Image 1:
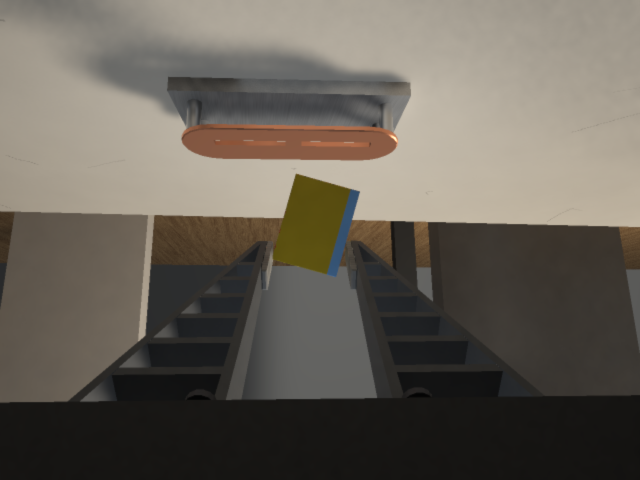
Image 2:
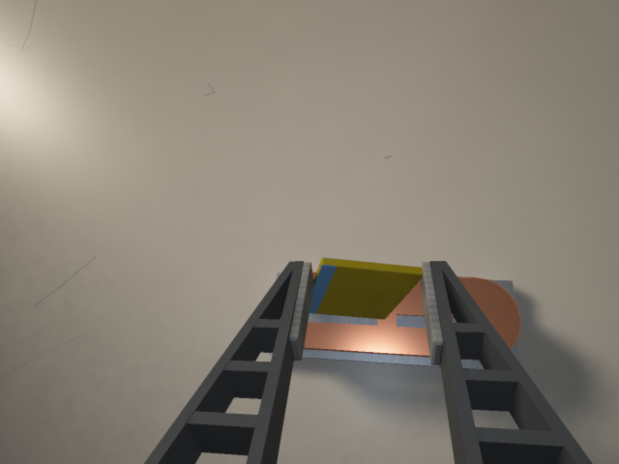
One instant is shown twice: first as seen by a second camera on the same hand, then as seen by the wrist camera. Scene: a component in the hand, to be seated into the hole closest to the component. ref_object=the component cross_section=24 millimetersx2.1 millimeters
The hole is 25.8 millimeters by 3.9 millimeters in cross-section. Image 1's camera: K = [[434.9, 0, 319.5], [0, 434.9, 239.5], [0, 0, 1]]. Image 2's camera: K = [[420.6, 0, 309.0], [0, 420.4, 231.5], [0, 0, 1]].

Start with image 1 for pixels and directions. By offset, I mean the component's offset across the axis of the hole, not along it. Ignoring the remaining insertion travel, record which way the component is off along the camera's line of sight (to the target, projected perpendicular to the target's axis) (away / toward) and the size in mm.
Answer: Toward, 1.0 mm

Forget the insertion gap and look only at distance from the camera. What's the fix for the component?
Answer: Move it away from the camera.

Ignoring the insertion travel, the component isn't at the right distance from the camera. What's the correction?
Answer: Move it farther from the camera.

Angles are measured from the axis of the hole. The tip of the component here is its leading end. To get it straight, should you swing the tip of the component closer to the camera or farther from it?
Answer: farther

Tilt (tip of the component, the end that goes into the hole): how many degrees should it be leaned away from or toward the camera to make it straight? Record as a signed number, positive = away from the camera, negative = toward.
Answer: 11°

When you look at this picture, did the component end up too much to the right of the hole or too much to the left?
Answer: left

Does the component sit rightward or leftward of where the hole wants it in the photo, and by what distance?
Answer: Leftward, 3.3 mm

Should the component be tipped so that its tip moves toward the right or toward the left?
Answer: Its tip should move toward the left.

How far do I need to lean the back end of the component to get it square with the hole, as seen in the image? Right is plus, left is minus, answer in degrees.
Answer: 17°
